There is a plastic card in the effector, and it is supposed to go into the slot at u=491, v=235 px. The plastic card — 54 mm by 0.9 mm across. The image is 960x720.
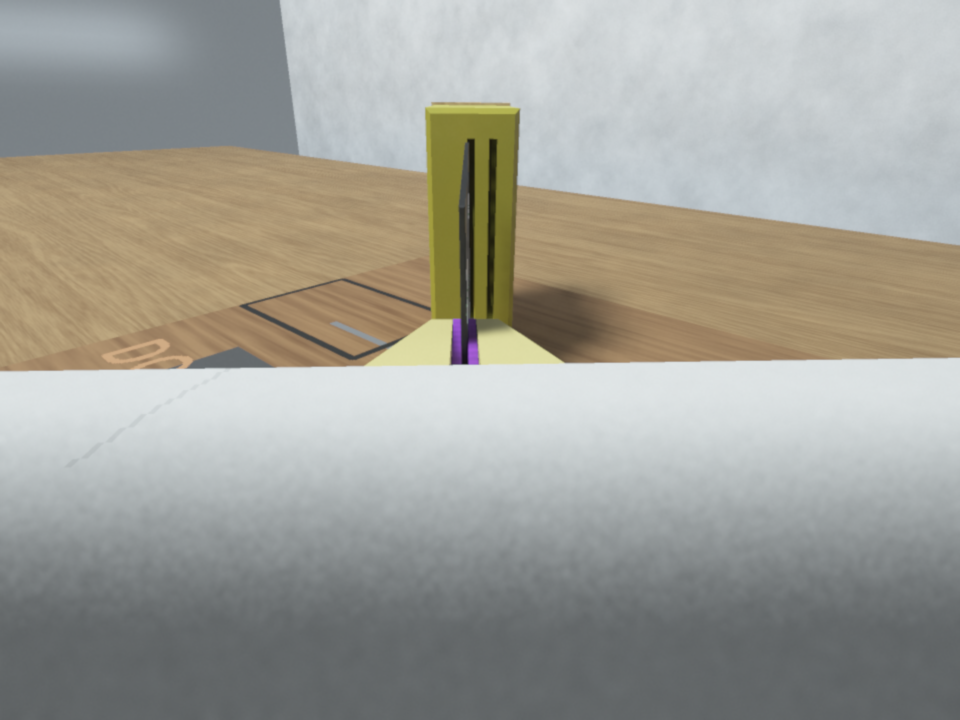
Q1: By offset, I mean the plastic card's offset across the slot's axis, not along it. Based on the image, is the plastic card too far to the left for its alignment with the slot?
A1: Yes
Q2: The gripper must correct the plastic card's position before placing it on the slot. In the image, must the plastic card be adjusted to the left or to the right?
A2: To the right
